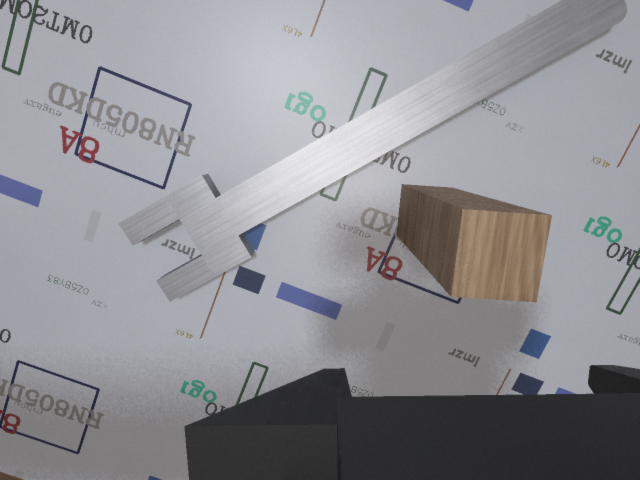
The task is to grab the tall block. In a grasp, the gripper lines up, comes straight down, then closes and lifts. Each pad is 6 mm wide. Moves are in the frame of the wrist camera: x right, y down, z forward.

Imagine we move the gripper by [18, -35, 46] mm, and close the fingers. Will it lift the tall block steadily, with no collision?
Yes.

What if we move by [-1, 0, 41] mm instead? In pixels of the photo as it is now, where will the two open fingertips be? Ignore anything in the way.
[334, 341] and [513, 338]
